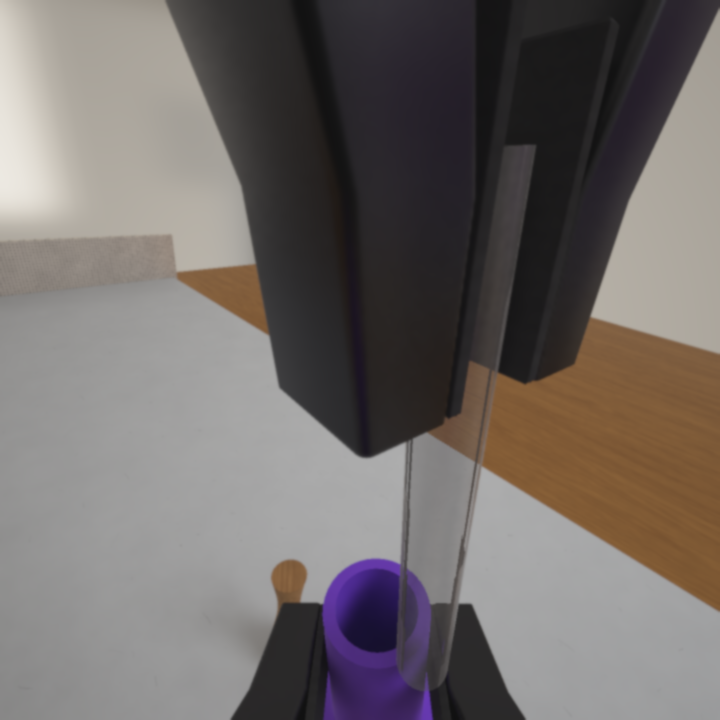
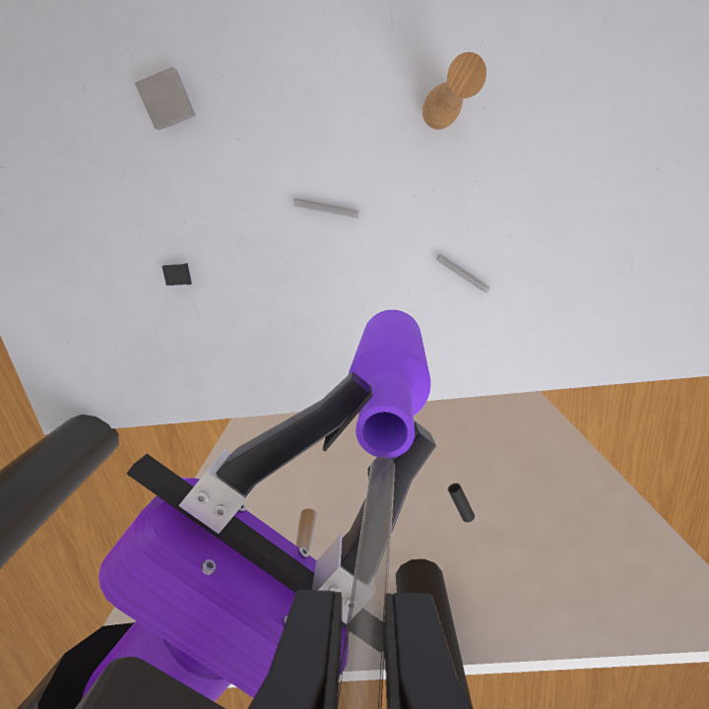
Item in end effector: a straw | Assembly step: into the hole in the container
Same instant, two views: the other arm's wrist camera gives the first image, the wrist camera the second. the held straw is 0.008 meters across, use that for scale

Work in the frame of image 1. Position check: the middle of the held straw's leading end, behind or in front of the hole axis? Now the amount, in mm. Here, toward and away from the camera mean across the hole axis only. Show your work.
Image 1: tip at (421, 660), hole at (376, 606)
Image 2: tip at (382, 466), hole at (384, 432)
Let g be the gap along the axis, d the offset away from image 1's camera, and s the offset to the right in image 1
s ≈ 7.8 mm
In image 1 it looks -7.0 mm out along the axis: 0.52 g + 0.85 d - 0.08 s = -7.0
In image 2 it looks 11.0 mm out along the axis: 0.48 g - 0.66 d + 0.58 s = 11.0
Solving: g = 1.7 mm, d = -8.6 mm
So: In front, 8.6 mm

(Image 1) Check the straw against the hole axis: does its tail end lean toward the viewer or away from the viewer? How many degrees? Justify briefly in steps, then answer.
Tip at (421, 660)
30 mm back along its center line: (435, 532)
If it were straight, that would be at (432, 524)
The difference has a component of 7.7 px toward the viewer
At about 6.8 px/mm, that's 7.7 / 6.8 = 1.1 mm
Its tail end leans asin(1.1 / 30) = 2° that way, so its tip points away from the viewer
So: Toward, 2°

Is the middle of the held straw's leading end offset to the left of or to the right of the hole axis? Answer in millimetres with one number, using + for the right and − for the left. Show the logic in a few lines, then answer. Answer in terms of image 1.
Tip at (421, 660), hole at (376, 606)
Gap along the axis ≈ 1.7 mm
Pushed straight in, it lands at (421, 666)
Its miss has a component of 46.3 px to the right
Scale that way ≈ 5.96 px/mm
Offset = 46.3 / 5.96 = 7.8 mm
So: +7.8
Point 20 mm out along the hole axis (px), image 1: (375, 528)
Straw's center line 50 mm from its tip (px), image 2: (368, 606)
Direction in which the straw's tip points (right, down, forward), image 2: [0.12, -0.32, 0.94]
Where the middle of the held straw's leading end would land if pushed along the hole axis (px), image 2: (383, 463)

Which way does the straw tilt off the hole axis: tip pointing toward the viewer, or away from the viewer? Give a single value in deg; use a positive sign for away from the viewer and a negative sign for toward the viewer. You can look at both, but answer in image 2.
-2
